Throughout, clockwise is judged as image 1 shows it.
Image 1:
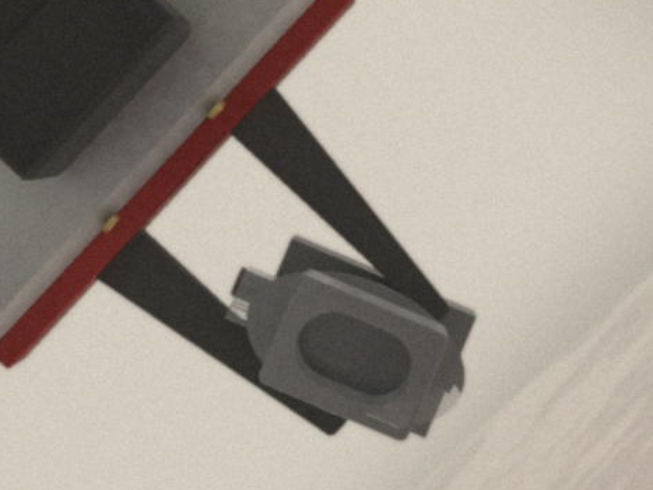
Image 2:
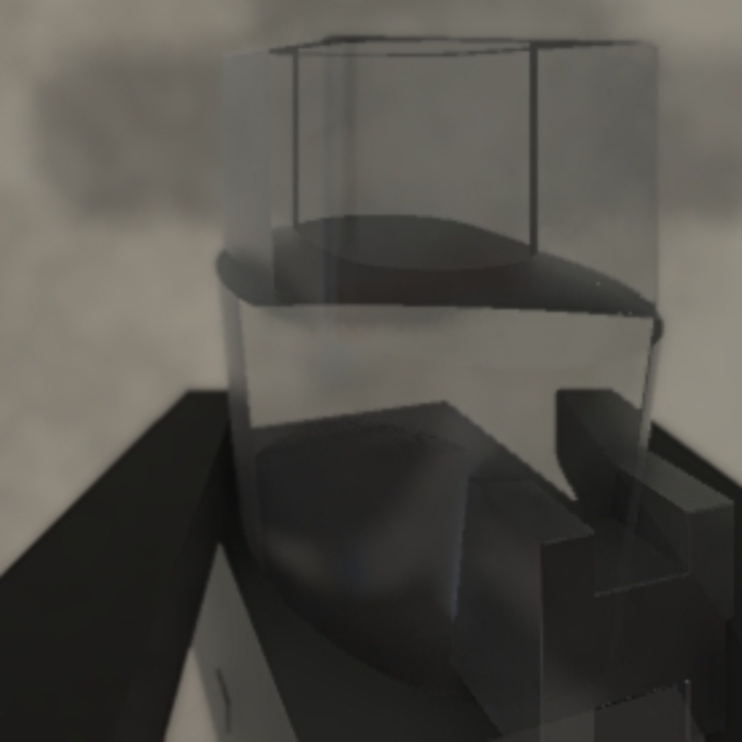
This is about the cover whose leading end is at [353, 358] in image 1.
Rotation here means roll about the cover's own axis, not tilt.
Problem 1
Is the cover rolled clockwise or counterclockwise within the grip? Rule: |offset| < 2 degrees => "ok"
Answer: counterclockwise
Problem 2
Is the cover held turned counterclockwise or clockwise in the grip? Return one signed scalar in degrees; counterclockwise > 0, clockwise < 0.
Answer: +20
